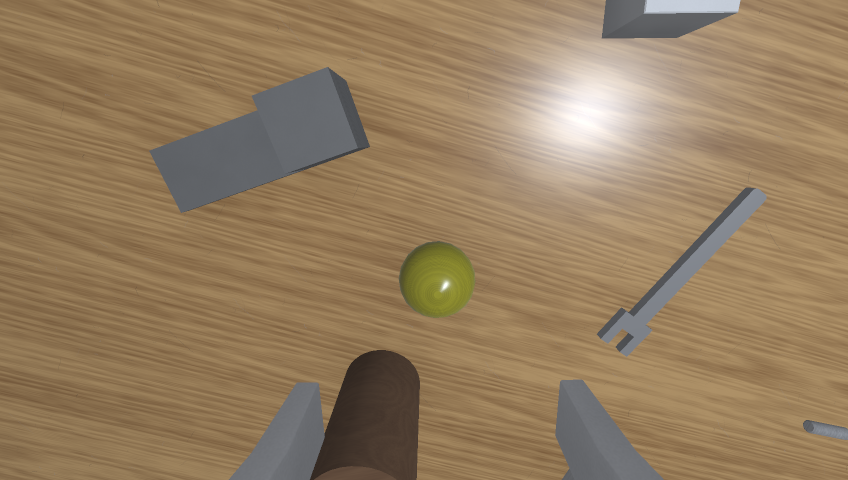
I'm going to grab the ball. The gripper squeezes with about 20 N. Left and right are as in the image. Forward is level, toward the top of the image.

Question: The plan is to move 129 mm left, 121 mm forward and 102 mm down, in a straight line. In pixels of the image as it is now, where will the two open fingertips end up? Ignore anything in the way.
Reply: (122, 87) and (274, 83)

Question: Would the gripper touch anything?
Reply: No
